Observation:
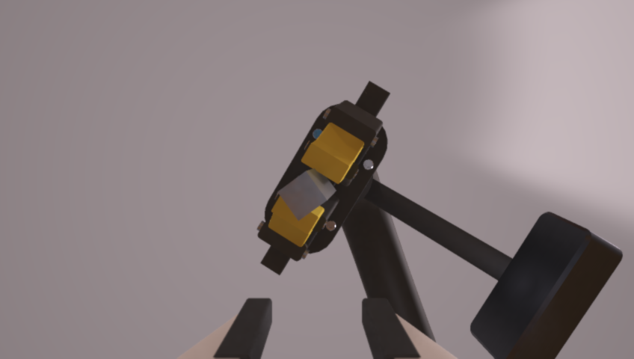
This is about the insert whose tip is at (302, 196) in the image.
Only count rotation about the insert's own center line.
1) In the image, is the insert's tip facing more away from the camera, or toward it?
Toward
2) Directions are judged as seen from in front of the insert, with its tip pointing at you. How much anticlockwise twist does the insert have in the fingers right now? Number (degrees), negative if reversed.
-23
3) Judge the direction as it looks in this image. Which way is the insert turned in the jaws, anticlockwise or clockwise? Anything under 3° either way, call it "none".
Clockwise
